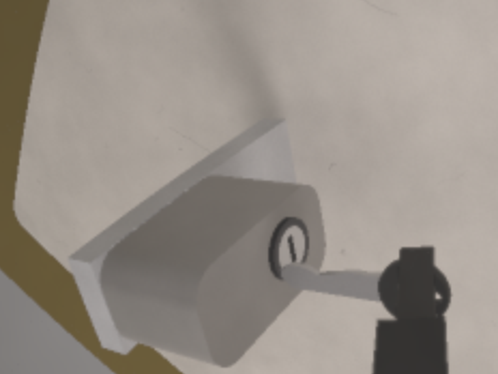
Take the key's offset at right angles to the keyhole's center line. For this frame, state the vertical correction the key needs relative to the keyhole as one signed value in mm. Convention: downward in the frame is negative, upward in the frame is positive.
+7.3 mm

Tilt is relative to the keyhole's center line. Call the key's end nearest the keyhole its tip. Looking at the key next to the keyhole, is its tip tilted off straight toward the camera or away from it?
Its tip is tilted off toward the camera.

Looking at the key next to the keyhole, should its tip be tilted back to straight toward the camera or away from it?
Its tip should be tilted back away from the camera.

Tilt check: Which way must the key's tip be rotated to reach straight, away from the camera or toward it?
The tip must be rotated 5° away from the camera.

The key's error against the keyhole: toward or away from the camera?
Toward

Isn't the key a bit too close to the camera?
Yes

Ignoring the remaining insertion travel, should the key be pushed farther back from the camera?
Yes.

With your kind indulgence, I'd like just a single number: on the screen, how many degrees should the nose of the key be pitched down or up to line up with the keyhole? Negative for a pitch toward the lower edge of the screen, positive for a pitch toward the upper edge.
+2°

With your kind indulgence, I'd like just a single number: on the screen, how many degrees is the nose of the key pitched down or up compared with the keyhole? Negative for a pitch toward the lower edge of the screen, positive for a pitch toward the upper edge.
-2°

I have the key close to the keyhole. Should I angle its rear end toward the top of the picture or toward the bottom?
Bottom
